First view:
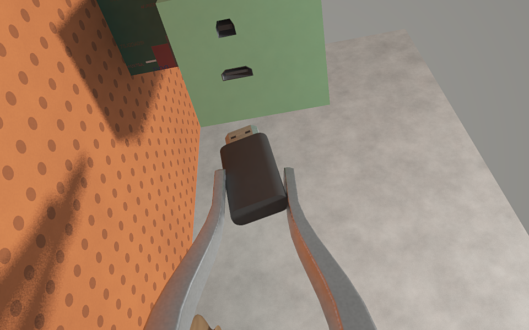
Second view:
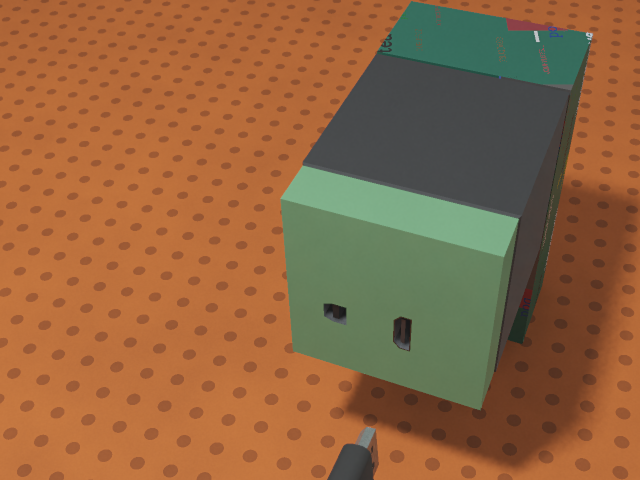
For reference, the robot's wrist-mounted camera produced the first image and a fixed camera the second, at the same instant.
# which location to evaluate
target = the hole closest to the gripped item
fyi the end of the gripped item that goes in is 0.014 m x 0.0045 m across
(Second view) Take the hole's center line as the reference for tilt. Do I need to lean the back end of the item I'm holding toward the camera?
No.
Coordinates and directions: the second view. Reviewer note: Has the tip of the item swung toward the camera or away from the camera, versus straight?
The tip has swung 9° away from the camera.
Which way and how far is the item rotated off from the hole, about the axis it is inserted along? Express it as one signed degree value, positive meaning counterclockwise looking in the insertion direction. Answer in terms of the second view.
+7°
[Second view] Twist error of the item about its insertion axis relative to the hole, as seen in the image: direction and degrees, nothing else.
counterclockwise 7°
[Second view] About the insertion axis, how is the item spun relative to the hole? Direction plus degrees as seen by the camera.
CCW 7°
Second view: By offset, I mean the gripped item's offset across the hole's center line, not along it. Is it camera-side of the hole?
Yes.
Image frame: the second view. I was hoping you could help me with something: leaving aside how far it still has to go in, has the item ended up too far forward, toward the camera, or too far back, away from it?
forward
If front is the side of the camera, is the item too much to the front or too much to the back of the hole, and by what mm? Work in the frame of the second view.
Too much to the front, 2.4 mm.
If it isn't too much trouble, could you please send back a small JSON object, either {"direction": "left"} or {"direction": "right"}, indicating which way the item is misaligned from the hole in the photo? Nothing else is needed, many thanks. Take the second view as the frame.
{"direction": "right"}
